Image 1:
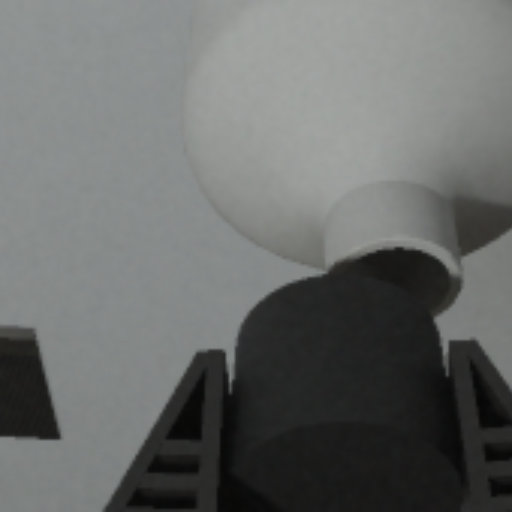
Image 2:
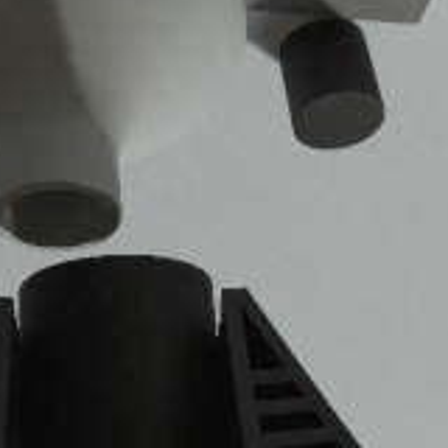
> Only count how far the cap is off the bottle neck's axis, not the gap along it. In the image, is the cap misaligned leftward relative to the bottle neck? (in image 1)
Yes

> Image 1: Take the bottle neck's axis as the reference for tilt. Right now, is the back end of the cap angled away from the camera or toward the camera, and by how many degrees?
Toward the camera, 10 degrees
